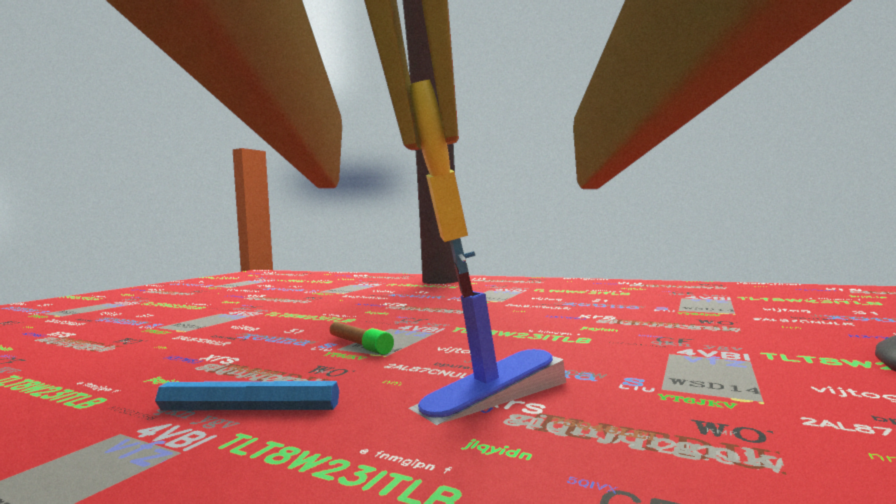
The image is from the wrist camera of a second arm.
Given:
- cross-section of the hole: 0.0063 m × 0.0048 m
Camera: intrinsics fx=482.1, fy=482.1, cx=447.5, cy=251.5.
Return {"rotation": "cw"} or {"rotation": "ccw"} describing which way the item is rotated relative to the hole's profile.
{"rotation": "cw"}
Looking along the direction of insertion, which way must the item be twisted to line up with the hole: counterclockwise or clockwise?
counterclockwise
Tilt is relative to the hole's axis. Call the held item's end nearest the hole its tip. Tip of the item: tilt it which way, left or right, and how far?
3° to the left
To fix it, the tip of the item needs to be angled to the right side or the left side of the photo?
It needs to be angled to the left side.
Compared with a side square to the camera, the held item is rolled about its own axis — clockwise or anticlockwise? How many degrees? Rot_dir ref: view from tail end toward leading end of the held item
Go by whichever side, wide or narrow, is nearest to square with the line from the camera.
Can't tell exactly from this view: probably between 20° clockwise and 13° anticlockwise. I'd look again from closer, or from another side.
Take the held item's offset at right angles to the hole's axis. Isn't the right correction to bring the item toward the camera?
No
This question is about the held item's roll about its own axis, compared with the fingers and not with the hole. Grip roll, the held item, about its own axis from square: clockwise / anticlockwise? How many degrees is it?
Can't tell exactly from this view: somewhere between 2° clockwise and 30° anticlockwise. A closer look or another angle would help.
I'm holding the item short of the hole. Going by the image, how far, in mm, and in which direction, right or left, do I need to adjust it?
2 mm, right
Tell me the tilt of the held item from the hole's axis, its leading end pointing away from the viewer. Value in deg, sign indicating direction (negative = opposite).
7
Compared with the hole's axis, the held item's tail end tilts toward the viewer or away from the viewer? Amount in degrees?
Toward, 7°
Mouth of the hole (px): [472, 294]
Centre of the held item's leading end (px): [467, 294]
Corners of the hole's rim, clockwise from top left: [464, 294], [472, 291], [481, 293], [472, 296]
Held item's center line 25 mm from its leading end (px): [453, 233]
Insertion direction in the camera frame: [0.17, 0.97, 0.16]
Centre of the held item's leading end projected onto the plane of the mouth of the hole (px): [470, 312]
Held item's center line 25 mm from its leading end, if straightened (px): [456, 231]
